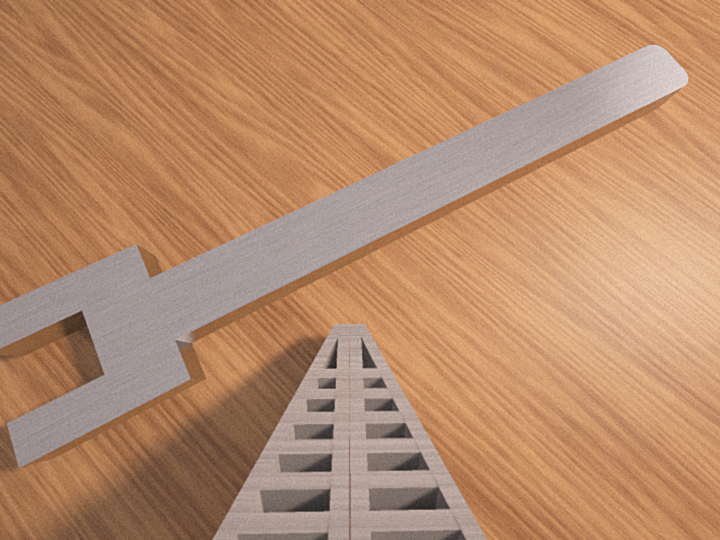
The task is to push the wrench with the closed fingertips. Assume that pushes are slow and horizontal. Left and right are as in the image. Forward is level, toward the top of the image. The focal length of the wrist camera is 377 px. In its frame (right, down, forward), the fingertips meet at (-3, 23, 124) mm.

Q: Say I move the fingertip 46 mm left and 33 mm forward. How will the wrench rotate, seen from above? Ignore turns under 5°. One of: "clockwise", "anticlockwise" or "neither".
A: clockwise

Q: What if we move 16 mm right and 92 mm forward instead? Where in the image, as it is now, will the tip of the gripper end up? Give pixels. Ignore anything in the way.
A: (392, 104)

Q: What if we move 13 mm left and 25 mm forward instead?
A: (311, 265)

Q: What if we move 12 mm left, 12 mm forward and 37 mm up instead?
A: (301, 275)
